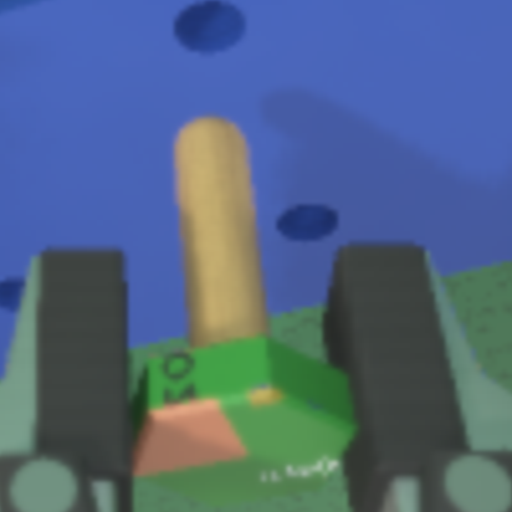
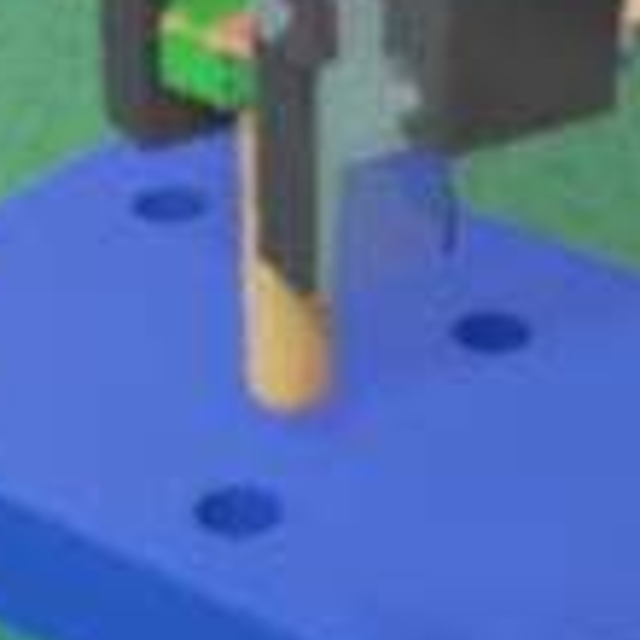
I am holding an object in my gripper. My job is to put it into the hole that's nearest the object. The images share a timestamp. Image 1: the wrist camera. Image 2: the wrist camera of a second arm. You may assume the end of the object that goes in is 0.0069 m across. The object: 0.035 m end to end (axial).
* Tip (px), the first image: x=208, y=125
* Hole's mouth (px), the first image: x=209, y=27
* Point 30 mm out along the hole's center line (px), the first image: x=236, y=279
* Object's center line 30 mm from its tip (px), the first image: x=235, y=403
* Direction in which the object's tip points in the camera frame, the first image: [0.01, -0.71, 0.71]
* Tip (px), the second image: x=292, y=405
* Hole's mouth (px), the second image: x=238, y=511
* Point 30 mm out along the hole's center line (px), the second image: x=230, y=175
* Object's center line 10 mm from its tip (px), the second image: x=291, y=295
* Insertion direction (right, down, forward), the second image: [0.02, 0.81, 0.59]
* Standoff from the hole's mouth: 8.8 mm
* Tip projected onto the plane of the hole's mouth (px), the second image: x=293, y=498
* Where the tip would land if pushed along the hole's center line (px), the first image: x=201, y=60
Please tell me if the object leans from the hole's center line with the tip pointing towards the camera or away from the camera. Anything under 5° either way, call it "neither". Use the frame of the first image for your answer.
neither
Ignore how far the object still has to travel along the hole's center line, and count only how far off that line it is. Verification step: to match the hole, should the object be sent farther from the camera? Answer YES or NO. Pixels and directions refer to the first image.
NO
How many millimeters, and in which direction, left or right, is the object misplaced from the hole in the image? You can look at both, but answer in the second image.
4.4 mm, right
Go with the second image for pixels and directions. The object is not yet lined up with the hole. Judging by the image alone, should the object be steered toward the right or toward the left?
Toward the left
